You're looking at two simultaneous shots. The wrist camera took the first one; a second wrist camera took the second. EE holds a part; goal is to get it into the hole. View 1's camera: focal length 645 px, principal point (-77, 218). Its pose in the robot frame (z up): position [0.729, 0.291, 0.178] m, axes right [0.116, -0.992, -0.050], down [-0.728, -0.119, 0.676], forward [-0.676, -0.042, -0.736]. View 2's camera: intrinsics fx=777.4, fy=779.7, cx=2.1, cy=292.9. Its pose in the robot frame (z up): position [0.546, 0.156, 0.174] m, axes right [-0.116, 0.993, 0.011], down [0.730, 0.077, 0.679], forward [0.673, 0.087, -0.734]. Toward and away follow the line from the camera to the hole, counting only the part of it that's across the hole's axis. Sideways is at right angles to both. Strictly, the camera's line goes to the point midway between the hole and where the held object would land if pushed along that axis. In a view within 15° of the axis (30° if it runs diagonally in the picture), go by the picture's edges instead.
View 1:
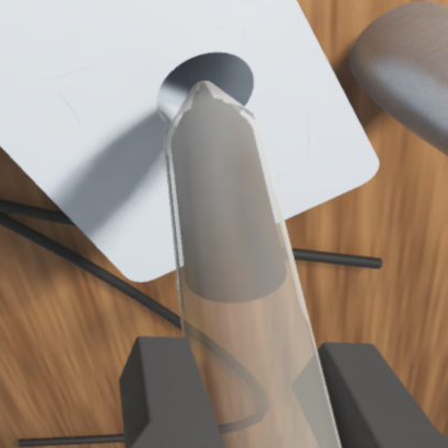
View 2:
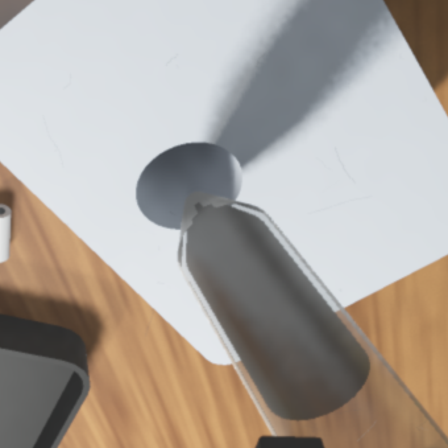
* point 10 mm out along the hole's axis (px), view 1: (215, 114)
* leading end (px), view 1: (202, 89)
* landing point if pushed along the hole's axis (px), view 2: (194, 196)
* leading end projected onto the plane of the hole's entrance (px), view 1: (200, 85)
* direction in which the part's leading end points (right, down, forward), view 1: [0.18, -0.74, 0.65]
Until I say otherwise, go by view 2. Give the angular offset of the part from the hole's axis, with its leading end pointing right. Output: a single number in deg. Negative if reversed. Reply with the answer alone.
-9
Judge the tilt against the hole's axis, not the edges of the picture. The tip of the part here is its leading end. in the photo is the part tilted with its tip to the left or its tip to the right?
left
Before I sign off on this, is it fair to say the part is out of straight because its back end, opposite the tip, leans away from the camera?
No
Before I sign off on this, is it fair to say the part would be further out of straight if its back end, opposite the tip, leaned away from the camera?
No
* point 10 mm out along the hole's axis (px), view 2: (196, 213)
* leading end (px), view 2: (195, 201)
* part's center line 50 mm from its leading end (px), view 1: (227, 233)
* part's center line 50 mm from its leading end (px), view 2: (288, 339)
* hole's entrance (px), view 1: (204, 93)
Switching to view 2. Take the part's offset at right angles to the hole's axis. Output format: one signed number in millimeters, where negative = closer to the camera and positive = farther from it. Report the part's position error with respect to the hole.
3
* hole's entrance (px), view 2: (188, 187)
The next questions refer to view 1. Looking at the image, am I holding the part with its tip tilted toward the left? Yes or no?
No
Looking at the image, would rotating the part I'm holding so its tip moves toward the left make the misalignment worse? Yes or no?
No
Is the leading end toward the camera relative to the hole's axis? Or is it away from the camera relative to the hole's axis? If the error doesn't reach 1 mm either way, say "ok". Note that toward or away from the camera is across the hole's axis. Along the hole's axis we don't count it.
toward
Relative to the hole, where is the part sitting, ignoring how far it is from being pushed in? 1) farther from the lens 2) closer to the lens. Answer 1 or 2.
2
